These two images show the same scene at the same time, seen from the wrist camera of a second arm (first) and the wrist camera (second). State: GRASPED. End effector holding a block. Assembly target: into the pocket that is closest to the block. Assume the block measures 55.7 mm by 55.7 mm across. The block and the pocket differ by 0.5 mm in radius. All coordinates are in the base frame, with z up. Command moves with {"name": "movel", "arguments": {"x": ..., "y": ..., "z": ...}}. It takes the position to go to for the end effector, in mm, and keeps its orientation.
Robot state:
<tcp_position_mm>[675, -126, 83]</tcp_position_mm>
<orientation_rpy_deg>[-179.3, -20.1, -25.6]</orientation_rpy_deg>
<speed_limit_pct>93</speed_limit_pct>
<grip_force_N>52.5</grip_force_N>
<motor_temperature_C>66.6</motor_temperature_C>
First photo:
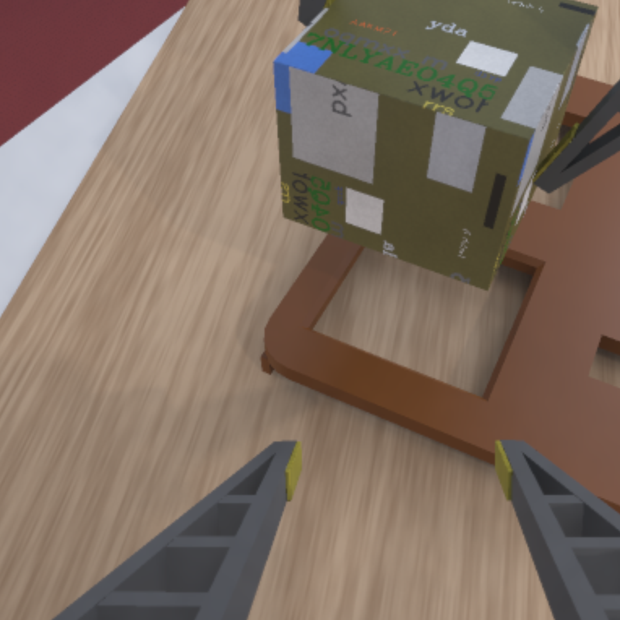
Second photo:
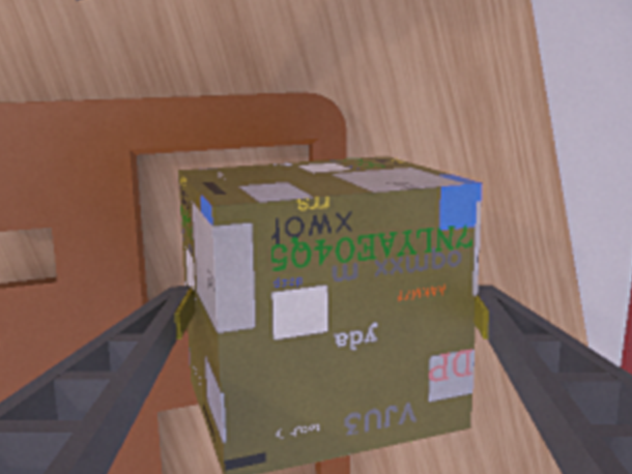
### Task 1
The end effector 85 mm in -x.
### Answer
{"name": "movel", "arguments": {"x": 590, "y": -126, "z": 83}}

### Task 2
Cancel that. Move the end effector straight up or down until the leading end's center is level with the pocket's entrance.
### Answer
{"name": "movel", "arguments": {"x": 675, "y": -126, "z": 41}}
